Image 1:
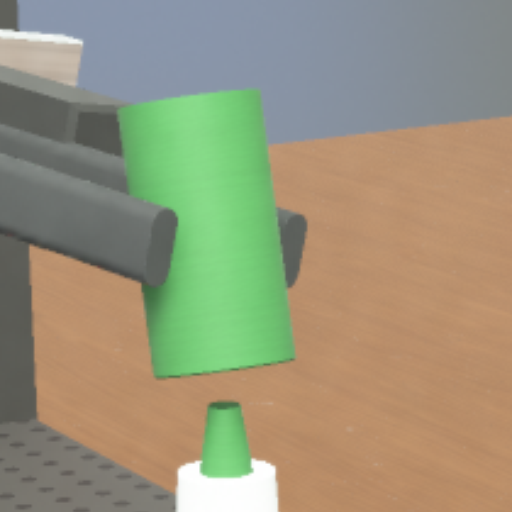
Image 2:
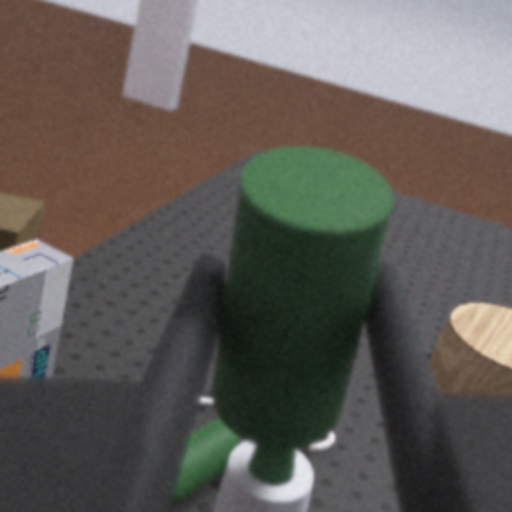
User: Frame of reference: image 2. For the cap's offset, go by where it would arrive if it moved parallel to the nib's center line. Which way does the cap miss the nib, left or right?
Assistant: left

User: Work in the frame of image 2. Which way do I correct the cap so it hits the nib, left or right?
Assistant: right

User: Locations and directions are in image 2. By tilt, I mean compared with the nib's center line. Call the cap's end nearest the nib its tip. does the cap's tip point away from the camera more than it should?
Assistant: yes

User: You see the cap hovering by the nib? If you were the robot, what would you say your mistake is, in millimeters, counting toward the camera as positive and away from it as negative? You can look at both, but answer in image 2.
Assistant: +1.7 mm

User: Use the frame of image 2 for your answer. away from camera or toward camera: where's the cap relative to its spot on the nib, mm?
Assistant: toward camera, 1.7 mm

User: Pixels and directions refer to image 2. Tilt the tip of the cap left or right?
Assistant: Left

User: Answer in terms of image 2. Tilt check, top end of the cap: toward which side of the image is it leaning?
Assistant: Left
